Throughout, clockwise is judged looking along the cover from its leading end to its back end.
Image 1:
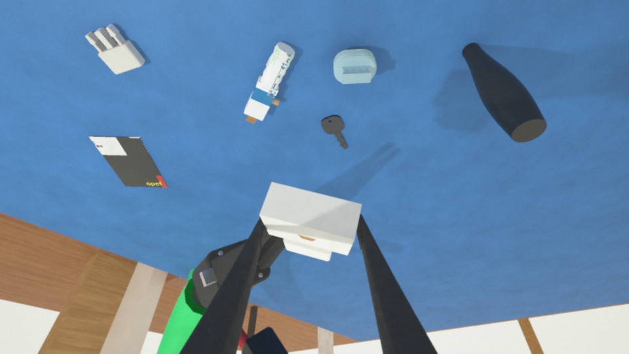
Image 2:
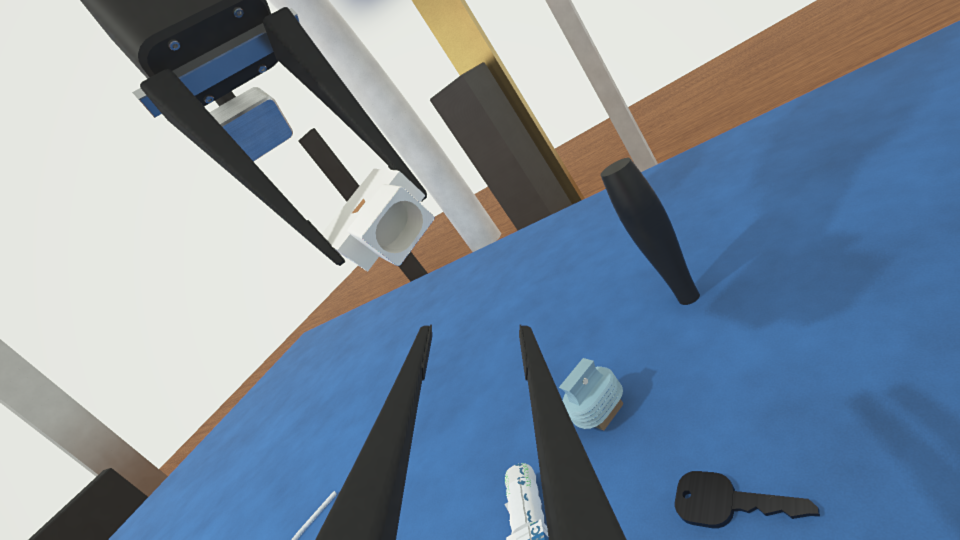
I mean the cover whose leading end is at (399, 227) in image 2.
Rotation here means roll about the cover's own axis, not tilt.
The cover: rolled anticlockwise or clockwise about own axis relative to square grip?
Anticlockwise
